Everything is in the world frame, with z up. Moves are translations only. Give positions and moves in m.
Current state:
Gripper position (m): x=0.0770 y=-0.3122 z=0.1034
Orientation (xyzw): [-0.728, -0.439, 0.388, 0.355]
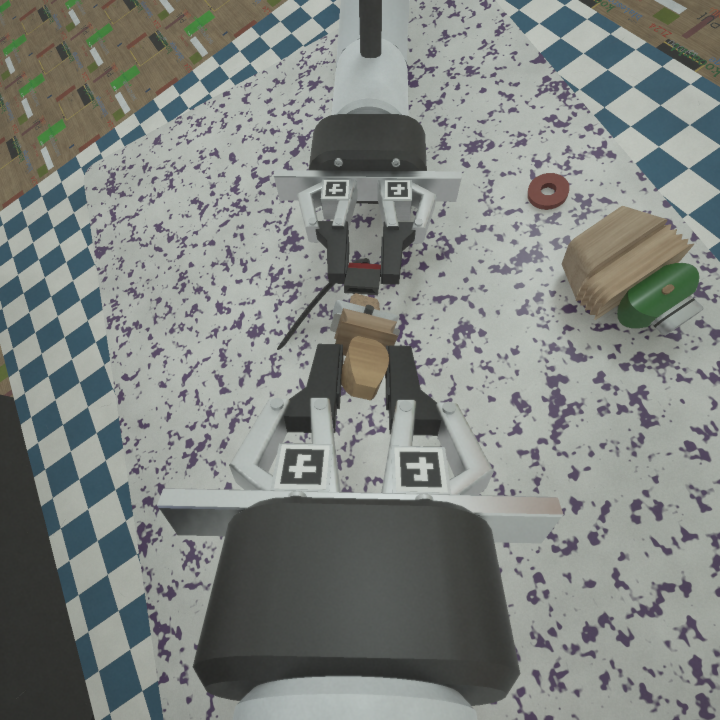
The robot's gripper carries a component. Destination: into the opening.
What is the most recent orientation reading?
[-0.728, -0.439, 0.388, 0.355]
